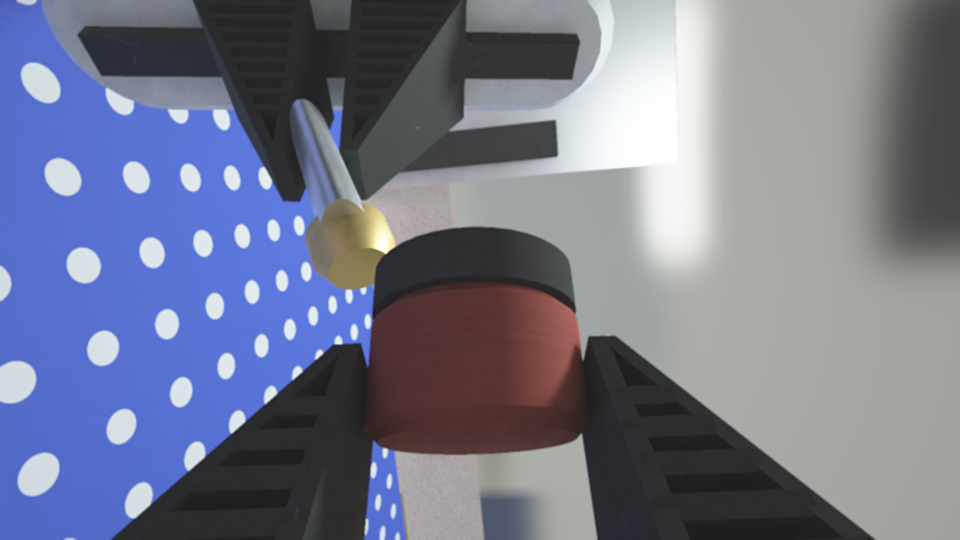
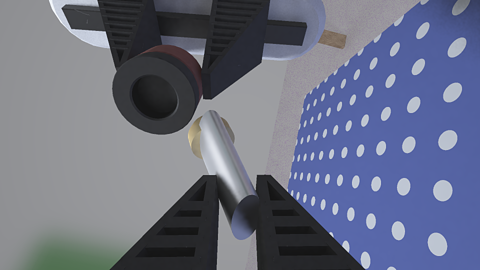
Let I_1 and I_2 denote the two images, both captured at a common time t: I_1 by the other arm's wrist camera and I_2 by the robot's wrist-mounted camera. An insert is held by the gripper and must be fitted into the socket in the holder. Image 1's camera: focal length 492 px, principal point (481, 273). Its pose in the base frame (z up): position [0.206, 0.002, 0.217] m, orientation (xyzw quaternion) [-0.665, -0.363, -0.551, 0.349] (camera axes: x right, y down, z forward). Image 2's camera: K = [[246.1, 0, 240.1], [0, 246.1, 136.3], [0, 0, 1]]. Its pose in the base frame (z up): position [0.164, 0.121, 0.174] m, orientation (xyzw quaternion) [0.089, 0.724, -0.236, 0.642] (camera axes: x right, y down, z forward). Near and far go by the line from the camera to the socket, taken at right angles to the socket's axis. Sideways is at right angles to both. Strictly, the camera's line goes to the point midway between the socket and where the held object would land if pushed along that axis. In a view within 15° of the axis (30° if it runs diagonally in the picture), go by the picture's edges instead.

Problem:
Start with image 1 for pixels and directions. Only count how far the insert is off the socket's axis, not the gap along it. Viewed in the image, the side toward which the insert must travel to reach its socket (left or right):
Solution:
Right
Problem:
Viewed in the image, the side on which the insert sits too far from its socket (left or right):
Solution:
Left
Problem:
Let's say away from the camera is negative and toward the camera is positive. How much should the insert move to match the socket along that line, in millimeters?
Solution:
+10 mm
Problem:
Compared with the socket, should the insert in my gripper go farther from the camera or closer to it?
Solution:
It should go closer to the camera.
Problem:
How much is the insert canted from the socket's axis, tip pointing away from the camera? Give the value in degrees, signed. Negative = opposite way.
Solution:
-12.6
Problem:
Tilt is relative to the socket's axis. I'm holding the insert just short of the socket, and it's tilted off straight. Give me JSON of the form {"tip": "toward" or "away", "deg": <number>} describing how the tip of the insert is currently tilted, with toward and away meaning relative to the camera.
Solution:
{"tip": "toward", "deg": 12.6}
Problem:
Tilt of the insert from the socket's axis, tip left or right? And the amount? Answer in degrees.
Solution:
20.4° right
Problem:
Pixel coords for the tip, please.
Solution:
(360, 269)
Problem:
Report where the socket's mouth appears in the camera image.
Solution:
(473, 276)
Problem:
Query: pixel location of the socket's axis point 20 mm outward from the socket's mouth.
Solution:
(470, 178)
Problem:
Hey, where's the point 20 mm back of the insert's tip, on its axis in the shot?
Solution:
(333, 198)
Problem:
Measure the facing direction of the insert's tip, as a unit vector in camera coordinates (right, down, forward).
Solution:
[0.40, 0.74, -0.54]
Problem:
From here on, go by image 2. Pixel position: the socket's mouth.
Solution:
(154, 98)
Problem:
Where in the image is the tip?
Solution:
(206, 127)
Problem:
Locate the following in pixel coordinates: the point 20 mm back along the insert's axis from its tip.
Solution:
(222, 163)
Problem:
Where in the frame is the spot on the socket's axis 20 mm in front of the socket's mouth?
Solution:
(133, 121)
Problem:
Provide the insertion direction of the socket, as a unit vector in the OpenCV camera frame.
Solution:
[0.01, -0.49, 0.87]
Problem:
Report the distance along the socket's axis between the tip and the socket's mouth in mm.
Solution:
6 mm
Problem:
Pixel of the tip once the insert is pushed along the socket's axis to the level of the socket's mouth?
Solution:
(208, 120)
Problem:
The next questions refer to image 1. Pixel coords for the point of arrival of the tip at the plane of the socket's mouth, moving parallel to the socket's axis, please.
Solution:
(357, 299)
